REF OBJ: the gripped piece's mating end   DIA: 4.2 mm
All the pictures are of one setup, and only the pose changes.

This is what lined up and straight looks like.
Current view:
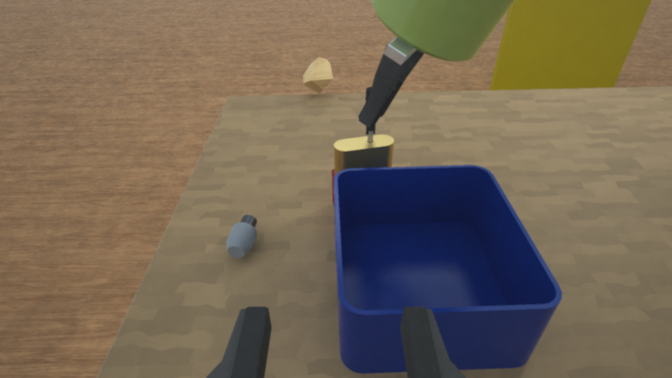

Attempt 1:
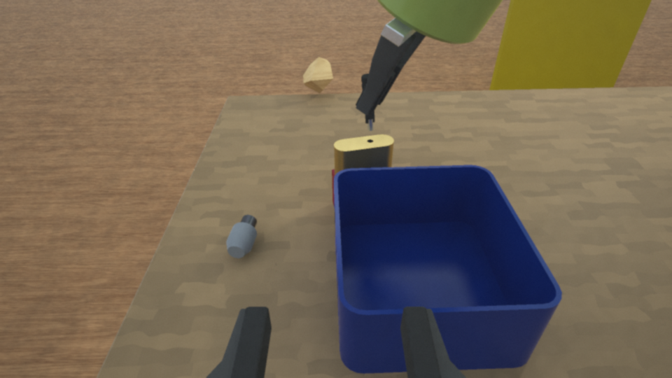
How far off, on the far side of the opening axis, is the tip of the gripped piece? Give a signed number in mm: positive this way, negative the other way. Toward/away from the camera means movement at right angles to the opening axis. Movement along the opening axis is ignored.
-1.0

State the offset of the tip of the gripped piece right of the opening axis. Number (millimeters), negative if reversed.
-0.1
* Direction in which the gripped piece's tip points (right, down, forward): [0.10, 0.79, 0.61]

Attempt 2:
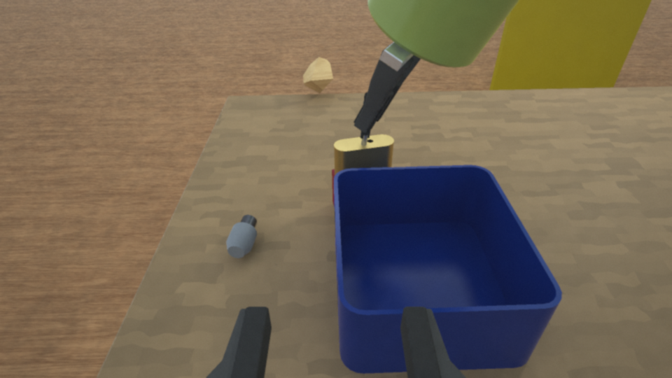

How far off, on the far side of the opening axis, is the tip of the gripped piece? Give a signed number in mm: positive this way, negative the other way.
-5.6

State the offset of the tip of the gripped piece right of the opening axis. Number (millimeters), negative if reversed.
-4.6
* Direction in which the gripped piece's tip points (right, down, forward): [-0.07, 0.73, 0.67]

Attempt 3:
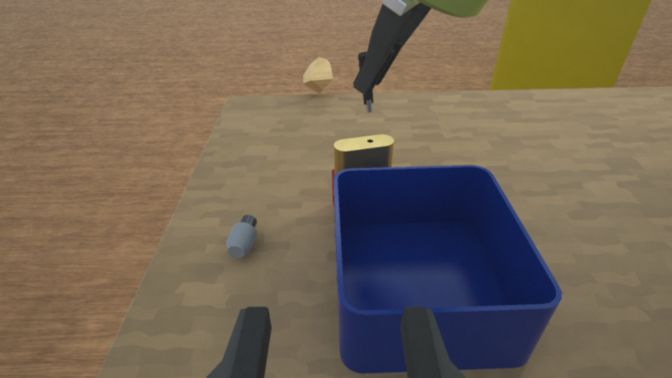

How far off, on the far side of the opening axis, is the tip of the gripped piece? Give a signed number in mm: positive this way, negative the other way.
-0.9

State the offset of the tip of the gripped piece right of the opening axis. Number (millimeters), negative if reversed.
-1.5
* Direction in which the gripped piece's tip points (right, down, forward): [0.12, 0.78, 0.61]

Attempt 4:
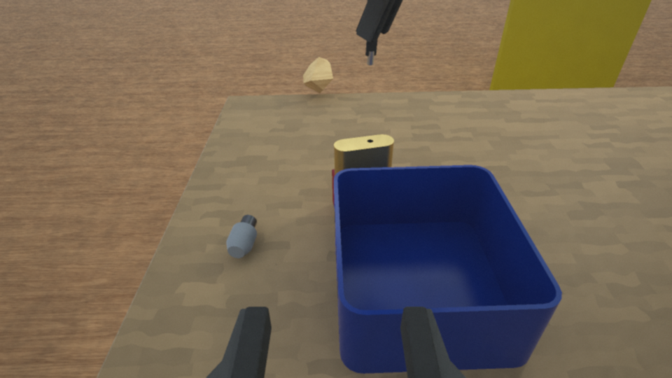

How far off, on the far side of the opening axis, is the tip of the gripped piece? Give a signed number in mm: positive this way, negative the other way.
-6.5

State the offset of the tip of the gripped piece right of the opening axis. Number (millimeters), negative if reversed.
-2.2
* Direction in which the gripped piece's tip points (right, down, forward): [-0.01, 0.71, 0.70]

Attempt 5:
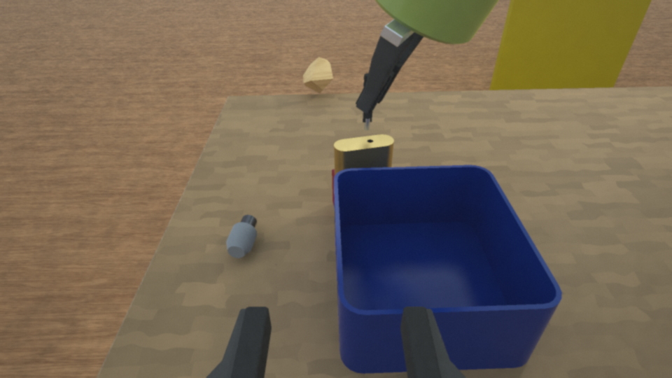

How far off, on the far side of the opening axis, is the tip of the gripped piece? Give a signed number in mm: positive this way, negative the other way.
4.0

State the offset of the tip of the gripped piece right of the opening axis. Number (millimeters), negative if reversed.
-2.9
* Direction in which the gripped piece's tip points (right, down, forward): [-0.02, 0.84, 0.54]

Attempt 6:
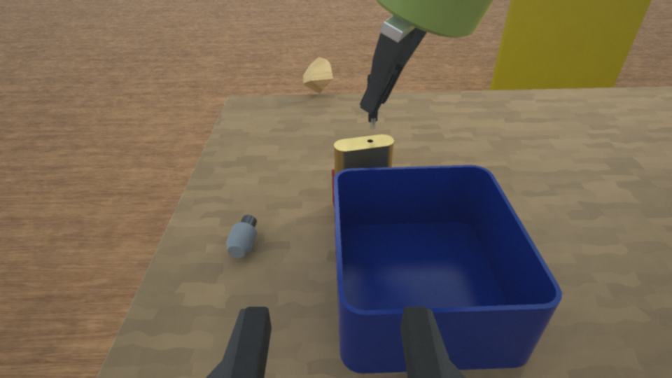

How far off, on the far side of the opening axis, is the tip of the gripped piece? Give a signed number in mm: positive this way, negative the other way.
4.3

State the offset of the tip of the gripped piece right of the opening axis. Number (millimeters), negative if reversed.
1.5
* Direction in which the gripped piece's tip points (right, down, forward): [0.04, 0.77, 0.64]

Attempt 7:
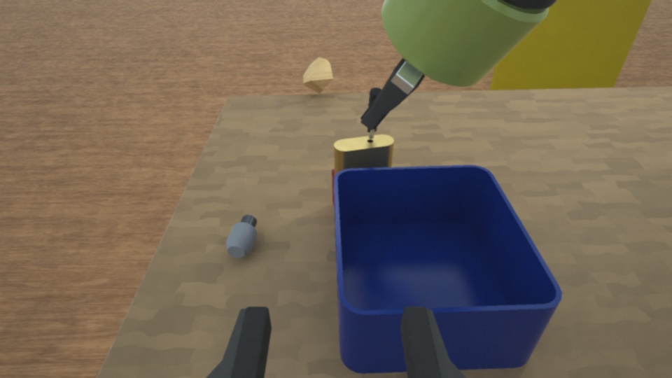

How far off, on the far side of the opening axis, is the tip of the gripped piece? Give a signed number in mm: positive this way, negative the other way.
1.9

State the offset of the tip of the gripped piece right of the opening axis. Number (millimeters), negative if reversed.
0.6
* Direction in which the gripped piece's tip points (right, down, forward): [-0.02, 0.65, 0.76]
